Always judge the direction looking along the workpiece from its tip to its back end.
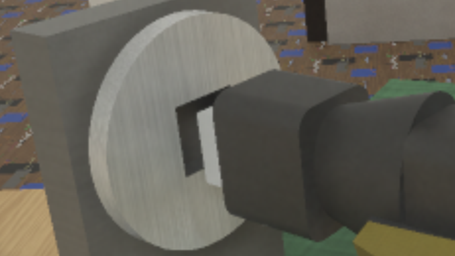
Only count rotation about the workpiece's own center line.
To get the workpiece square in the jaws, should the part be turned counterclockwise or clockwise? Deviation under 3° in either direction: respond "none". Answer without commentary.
Clockwise
